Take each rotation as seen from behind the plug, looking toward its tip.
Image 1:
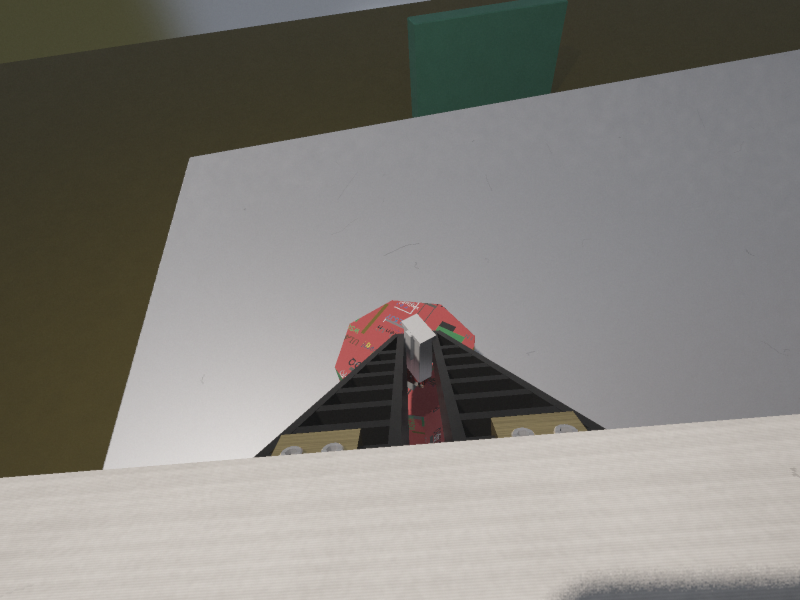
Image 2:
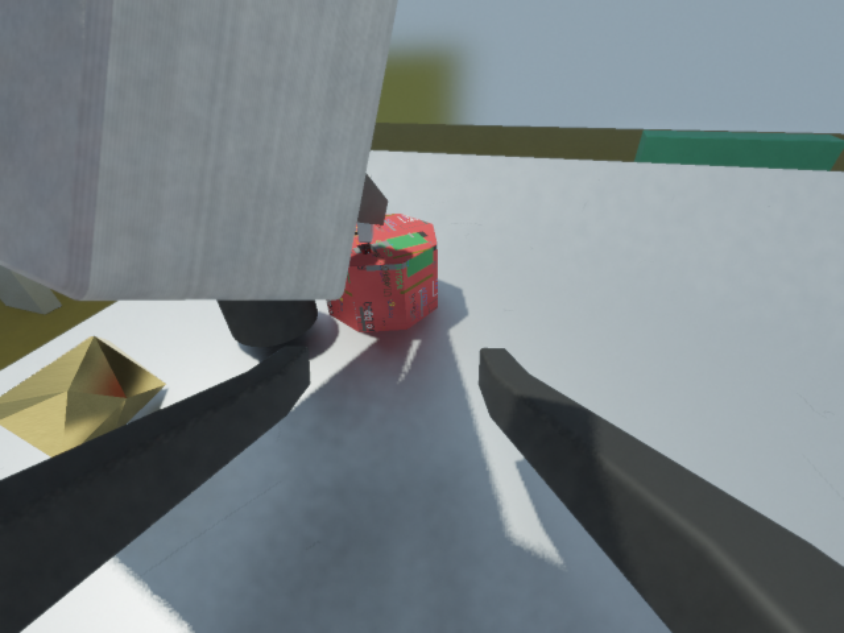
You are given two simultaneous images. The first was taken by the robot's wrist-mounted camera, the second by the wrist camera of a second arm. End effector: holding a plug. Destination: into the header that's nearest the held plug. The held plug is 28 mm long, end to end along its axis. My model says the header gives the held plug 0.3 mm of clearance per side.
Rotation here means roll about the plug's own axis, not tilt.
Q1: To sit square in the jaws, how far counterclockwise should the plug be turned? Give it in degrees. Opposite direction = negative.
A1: -30

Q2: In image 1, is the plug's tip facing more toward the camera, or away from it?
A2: away
